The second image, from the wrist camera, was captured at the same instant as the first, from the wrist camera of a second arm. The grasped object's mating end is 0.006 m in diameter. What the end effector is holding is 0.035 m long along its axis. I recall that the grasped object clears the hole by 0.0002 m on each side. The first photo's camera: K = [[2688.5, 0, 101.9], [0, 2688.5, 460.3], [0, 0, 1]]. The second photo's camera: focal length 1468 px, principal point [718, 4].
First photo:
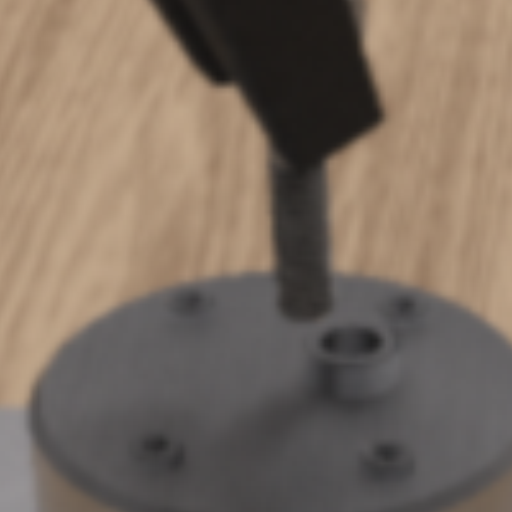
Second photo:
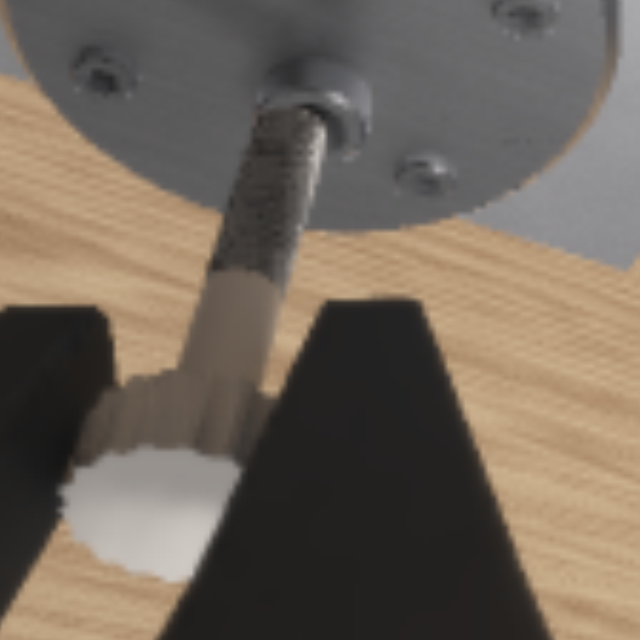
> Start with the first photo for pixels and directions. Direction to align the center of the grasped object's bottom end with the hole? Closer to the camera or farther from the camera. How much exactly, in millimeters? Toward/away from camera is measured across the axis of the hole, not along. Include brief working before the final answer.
The first photo: leading end at [306, 308], hole at [351, 341]
The second photo: leading end at [290, 131], hole at [308, 130]
Let g be the gap along the axis, d the offset away from the first photo's camera, and s the offset to the right in the first photo
s ≈ -4.5 mm
In the first photo it looks 3.3 mm out along the axis: 0.87 g + 0.5 d = 3.3
In the second photo it looks -1.4 mm across the axis (right is positive): 1.0 d - 0.09 s = -1.4
Solving: g = 4.8 mm, d = -1.8 mm
Answer: farther, 1.8 mm
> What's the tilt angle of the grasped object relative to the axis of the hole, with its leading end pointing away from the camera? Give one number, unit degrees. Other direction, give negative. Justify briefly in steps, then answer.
Leading end at [306, 308]
10 mm back along its center line: [300, 220]
If it were straight, that would be at [305, 219]
The difference has a component of 1.4 px closer to the camera
At about 4.73 px/mm, that's 1.4 / 4.73 = 0.3 mm
Its rear end leans asin(0.3 / 10) = 2° that way, so its leading end points farther from the camera
Answer: 2
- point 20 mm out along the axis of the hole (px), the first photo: [350, 162]
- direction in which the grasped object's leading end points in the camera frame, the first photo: [0.10, 0.83, 0.55]
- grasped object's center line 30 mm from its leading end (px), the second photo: [199, 445]
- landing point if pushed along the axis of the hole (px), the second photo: [300, 89]
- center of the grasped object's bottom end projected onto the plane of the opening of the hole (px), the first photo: [307, 351]
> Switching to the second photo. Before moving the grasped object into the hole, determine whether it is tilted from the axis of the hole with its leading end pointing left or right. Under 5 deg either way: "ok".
ok
